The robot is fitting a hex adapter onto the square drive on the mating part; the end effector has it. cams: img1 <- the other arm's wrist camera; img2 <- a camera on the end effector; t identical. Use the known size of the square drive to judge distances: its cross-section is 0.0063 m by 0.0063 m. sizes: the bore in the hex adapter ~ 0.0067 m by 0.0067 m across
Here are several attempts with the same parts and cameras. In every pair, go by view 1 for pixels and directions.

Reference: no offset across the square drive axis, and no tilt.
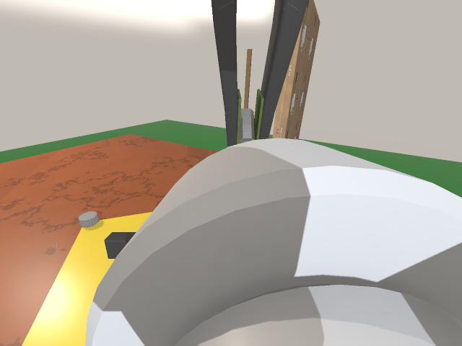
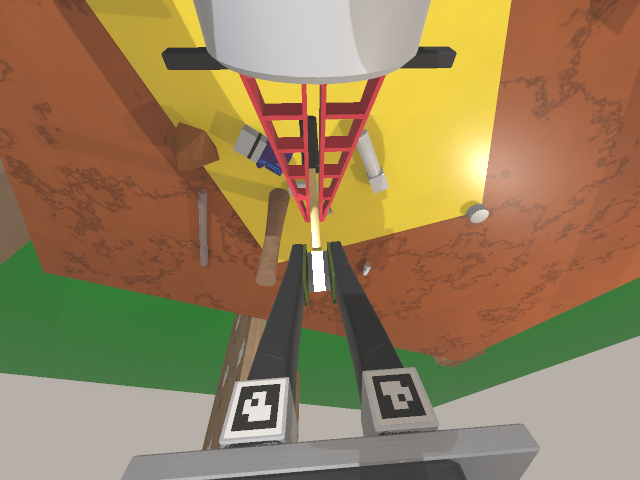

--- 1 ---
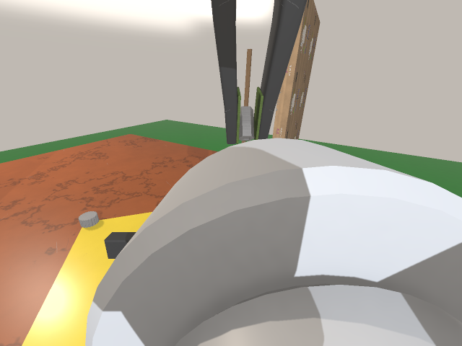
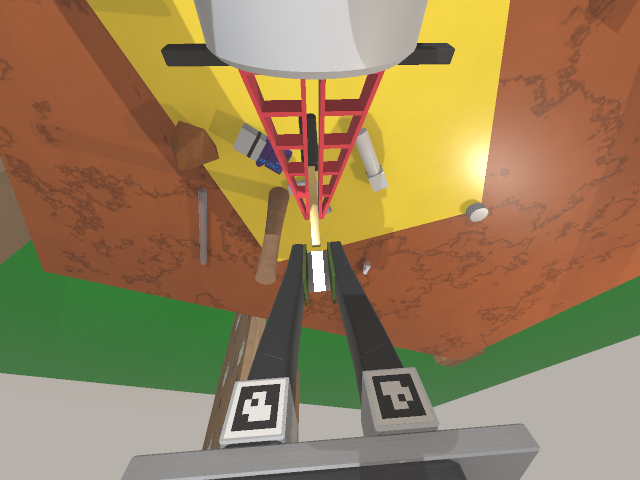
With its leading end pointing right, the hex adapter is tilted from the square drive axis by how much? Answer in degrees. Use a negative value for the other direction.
0.2

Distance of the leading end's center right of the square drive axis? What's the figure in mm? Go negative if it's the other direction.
0

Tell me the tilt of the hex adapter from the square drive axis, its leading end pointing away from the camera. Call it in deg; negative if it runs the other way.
0.0

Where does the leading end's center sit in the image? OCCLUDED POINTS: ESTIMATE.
[246, 138]

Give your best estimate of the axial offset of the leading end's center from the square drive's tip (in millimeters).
4

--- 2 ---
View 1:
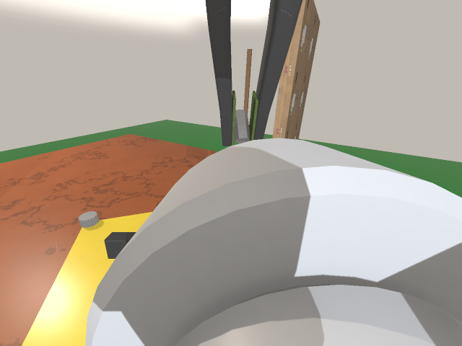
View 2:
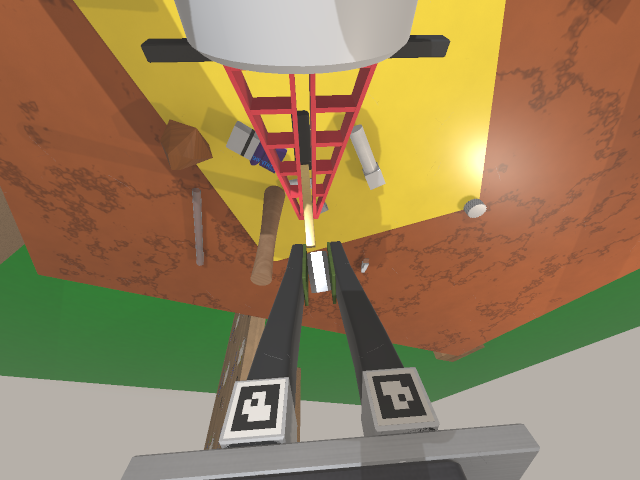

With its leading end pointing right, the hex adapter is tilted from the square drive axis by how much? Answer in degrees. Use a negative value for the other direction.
4.7

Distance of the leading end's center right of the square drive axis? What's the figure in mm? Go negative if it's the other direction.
-3

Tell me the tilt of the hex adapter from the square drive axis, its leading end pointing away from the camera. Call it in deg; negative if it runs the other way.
-2.3

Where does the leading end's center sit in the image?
[242, 140]

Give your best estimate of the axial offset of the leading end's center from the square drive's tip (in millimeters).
4

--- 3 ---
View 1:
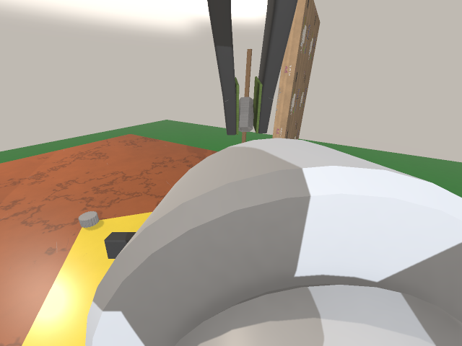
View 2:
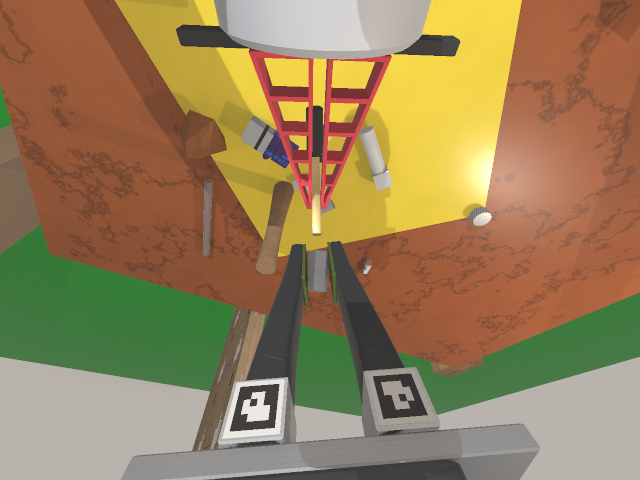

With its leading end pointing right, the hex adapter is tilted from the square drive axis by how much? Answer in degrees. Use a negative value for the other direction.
-5.0

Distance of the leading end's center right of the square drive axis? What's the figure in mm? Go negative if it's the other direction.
-1

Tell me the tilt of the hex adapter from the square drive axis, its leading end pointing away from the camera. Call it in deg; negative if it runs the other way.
0.4

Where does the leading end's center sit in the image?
[244, 129]

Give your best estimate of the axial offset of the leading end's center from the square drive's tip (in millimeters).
12

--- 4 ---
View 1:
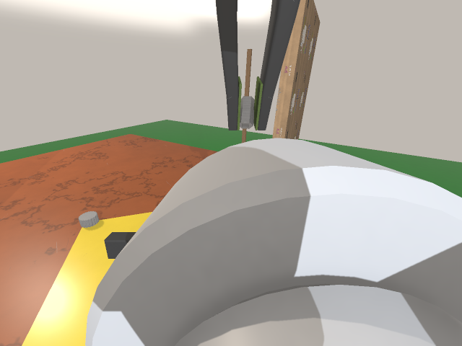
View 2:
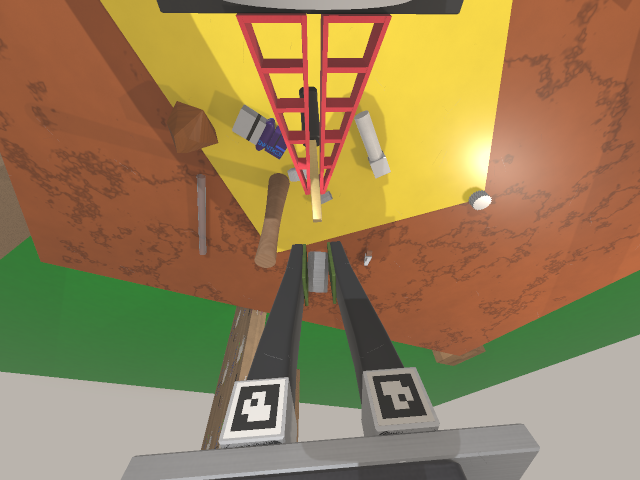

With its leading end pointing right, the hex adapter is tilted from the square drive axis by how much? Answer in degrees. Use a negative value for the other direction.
-6.6

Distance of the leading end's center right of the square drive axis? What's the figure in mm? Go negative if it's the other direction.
-1

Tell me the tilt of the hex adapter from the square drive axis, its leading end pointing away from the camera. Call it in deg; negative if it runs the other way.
-5.5

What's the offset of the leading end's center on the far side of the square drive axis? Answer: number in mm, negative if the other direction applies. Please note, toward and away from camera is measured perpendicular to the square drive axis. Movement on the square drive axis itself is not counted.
9

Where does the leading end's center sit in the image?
[245, 125]

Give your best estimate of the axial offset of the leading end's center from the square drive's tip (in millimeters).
20
